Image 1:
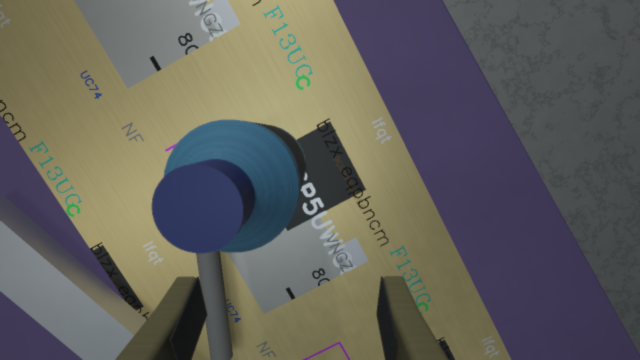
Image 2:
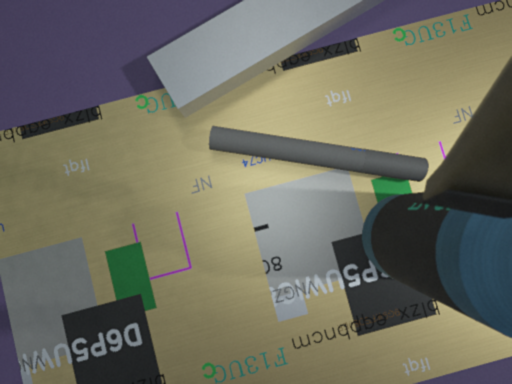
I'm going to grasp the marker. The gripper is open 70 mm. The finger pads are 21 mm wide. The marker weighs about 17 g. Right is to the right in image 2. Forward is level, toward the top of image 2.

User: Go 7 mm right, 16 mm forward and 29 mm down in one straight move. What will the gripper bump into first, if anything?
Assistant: Nothing
